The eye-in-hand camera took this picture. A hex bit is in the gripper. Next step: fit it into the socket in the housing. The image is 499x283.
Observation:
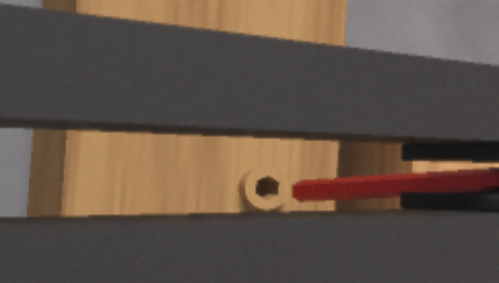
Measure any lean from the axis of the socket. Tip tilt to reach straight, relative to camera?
9° away from the camera.
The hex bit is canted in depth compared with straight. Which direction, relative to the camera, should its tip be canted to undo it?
Away from the camera
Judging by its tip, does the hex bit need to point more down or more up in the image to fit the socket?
up
